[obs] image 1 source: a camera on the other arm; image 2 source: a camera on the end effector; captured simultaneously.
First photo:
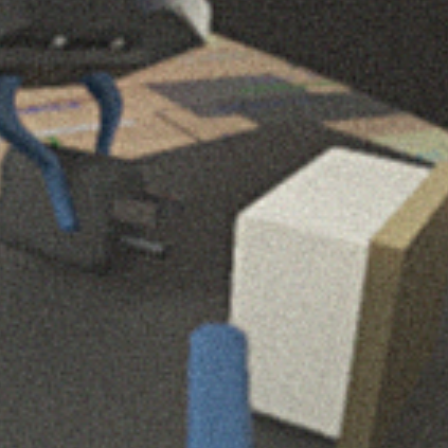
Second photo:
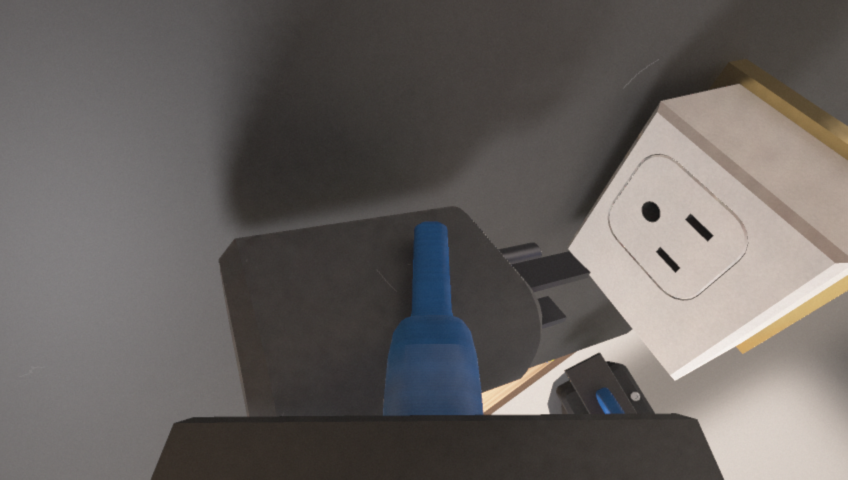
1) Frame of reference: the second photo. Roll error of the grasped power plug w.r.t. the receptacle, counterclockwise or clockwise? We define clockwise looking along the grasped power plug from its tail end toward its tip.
counterclockwise
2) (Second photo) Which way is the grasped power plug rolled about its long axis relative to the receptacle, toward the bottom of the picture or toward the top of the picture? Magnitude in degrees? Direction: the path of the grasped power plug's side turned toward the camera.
up, 11°
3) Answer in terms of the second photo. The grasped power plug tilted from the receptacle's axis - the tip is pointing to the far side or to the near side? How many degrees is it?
far side, 4°
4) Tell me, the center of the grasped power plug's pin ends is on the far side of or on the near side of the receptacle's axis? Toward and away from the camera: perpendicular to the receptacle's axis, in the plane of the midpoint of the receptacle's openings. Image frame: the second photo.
near side
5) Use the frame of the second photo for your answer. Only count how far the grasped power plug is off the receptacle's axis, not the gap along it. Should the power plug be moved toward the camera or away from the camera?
away from the camera
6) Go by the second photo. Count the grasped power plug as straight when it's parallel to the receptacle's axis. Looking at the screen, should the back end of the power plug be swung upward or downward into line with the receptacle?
downward
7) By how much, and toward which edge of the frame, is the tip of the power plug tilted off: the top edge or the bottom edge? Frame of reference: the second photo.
5° toward the bottom edge
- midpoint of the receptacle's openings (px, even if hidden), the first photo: (287, 268)
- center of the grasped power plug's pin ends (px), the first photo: (168, 231)
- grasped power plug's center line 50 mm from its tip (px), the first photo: (44, 198)
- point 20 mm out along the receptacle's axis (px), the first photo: (220, 250)
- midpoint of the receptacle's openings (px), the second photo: (667, 228)
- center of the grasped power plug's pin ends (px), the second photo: (552, 270)
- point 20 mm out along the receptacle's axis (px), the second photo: (608, 251)
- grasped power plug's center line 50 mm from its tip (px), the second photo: (317, 328)
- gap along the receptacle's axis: 37.6 mm
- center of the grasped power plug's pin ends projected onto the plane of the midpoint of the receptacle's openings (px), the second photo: (673, 224)
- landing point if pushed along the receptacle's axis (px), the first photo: (290, 264)
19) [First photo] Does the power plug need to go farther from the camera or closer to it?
Closer to the camera, by 1.6 mm.
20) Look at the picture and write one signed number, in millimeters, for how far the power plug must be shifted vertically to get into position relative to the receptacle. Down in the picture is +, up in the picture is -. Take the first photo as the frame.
+1.3 mm
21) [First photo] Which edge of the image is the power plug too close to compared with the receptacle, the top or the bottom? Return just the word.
top
